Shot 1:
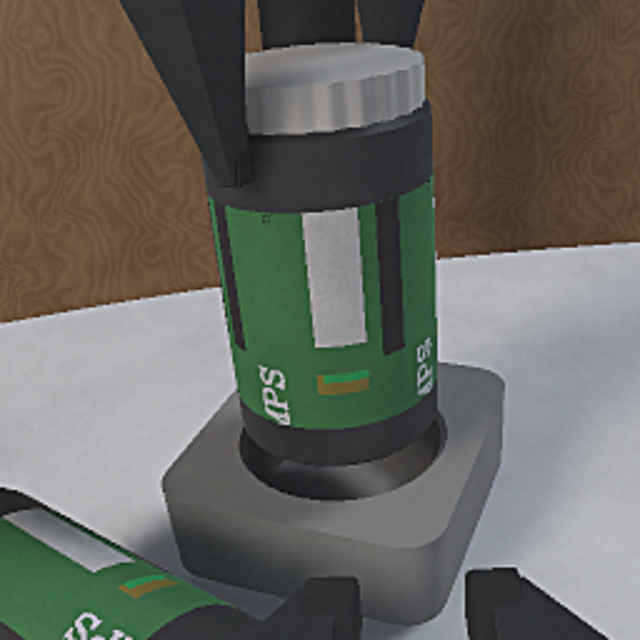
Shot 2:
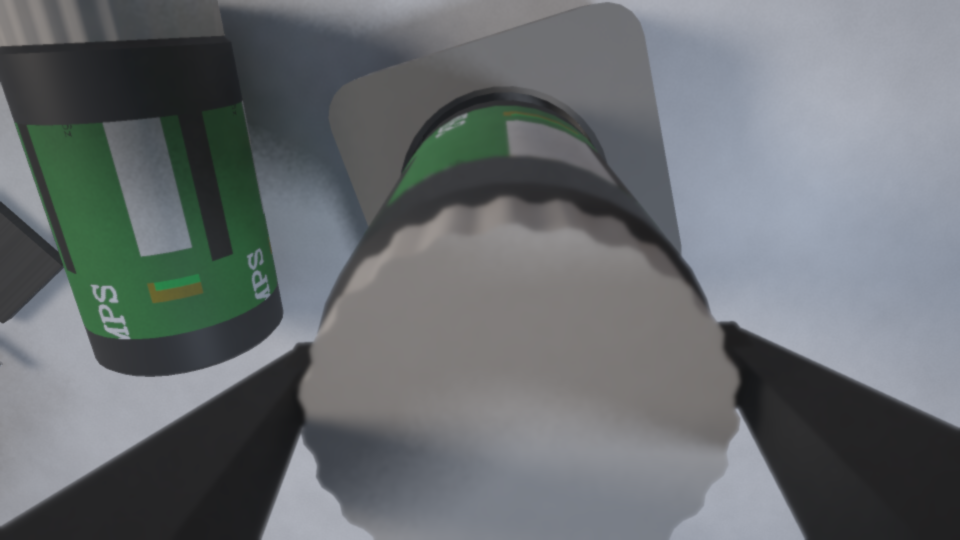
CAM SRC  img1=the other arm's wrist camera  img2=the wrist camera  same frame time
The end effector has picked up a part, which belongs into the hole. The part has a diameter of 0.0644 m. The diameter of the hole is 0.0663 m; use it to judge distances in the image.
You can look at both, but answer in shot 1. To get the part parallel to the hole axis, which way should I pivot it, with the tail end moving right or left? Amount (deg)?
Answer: Right, 0.2°
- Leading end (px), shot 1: [340, 410]
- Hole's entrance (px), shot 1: [342, 433]
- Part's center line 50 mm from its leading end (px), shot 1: [328, 272]
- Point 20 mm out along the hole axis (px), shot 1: [338, 383]
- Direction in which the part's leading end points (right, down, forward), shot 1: [0.06, 0.78, 0.63]
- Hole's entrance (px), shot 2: [504, 195]
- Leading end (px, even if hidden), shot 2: [504, 203]
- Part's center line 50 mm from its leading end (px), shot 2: [508, 261]
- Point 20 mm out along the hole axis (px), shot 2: [505, 213]
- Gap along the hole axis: 9.4 mm
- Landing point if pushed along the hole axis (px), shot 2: [504, 195]
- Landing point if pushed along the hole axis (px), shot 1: [342, 433]
